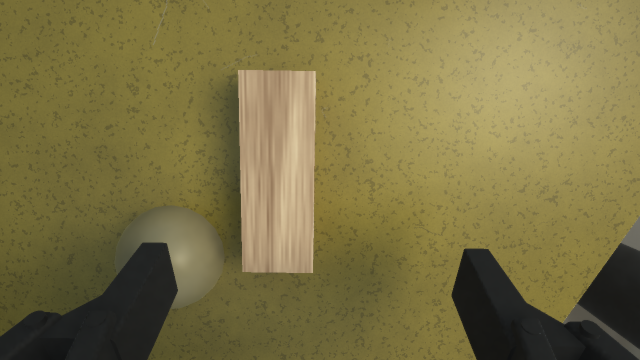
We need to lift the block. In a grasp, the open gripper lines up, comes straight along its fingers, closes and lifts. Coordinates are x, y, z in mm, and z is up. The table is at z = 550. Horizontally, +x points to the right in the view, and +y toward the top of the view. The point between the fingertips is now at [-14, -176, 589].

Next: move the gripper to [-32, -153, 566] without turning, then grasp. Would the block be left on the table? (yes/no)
no

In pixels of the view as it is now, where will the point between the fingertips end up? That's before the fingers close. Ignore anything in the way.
[269, 190]
